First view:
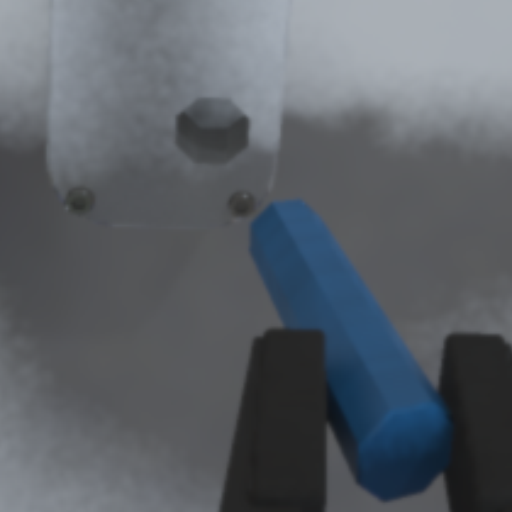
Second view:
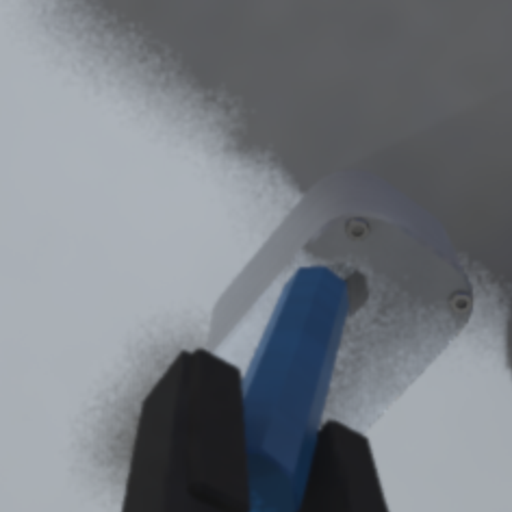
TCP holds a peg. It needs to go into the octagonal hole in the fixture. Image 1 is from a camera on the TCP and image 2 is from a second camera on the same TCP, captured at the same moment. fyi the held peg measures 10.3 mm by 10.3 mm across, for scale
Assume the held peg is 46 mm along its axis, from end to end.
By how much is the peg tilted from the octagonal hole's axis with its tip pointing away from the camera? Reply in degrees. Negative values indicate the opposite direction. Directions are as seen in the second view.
+6

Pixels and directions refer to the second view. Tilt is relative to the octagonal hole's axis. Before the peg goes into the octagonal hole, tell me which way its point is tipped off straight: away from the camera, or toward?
Away

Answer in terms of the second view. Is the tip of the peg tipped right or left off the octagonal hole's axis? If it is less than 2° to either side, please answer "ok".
Right

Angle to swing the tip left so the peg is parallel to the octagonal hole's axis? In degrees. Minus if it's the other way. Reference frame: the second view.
+12

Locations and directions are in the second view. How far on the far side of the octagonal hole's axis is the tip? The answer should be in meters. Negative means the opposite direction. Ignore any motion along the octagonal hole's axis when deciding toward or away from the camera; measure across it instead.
-0.0123

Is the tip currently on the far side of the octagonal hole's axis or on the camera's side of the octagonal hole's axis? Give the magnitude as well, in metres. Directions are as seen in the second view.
0.0123 m to the camera's side
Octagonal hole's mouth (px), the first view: [212, 131]
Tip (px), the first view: [284, 232]
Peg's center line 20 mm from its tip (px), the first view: [326, 307]
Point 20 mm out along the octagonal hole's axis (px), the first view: [207, 191]
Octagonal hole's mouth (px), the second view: [337, 291]
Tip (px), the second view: [316, 294]
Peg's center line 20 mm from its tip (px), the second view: [294, 360]
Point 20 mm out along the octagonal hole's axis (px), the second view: [347, 353]
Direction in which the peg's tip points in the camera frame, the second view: [0.22, -0.21, 0.95]
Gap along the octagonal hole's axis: 0.0203 m
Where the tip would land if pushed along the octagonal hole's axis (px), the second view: [310, 237]
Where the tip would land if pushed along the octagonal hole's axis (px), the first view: [278, 166]
